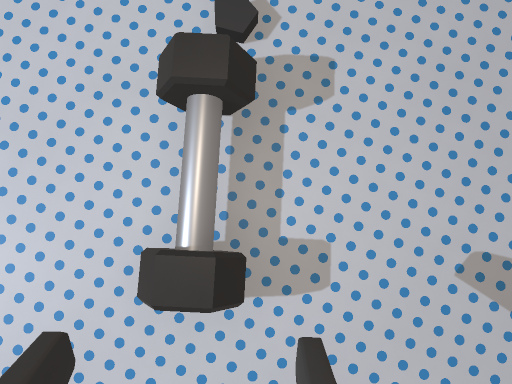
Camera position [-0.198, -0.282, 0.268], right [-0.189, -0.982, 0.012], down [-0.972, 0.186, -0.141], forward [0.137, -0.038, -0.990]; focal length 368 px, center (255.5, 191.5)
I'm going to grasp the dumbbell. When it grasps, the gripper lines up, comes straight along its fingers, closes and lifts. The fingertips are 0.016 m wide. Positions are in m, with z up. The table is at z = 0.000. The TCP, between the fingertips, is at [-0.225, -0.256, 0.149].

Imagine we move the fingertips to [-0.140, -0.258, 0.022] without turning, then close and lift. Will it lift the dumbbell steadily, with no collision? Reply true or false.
true

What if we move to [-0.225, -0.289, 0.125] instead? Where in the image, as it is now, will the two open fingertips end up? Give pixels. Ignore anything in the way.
[191, 311] and [374, 315]

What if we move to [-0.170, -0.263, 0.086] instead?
[133, 194] and [272, 197]

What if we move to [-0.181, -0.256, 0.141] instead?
[66, 206] and [267, 211]

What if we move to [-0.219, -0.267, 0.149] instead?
[104, 320] and [326, 325]

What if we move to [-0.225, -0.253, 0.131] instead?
[87, 335] and [281, 339]
